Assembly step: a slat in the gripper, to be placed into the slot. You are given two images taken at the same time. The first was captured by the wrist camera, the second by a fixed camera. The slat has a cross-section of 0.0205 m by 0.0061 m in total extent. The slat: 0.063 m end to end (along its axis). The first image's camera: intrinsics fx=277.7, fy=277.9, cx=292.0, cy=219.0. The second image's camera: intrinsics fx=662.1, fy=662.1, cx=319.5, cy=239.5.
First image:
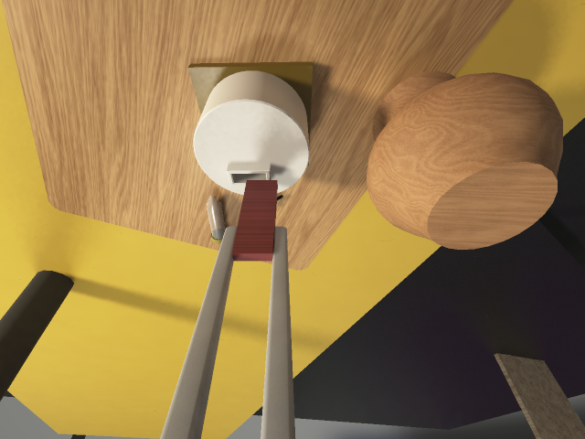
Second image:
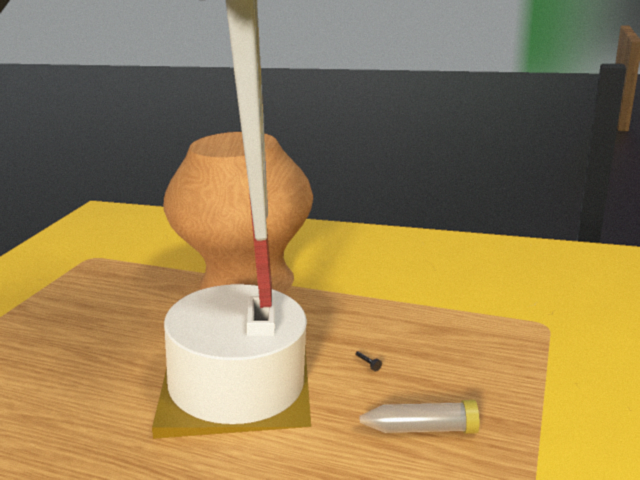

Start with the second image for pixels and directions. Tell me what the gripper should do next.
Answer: Tilt the slat's tail end 5.3° right, pivoting on its tip. Shift the slat 3 mm left and 9 mm toward the camera. Then push it straight in.
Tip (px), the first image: [262, 183]
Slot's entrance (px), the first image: [249, 178]
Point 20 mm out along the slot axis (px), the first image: [246, 200]
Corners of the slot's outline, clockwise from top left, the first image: [231, 174], [265, 174], [266, 183], [233, 183]
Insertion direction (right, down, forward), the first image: [-0.01, -0.76, 0.65]
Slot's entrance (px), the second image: [261, 308]
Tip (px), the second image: [266, 297]
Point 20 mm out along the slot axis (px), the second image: [261, 275]
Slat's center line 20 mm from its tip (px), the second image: [263, 264]
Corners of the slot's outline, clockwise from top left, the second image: [254, 298], [269, 298], [268, 320], [252, 320]
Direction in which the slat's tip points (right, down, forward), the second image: [0.04, 0.90, 0.43]
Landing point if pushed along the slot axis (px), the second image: [266, 300]
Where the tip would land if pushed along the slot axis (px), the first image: [262, 181]
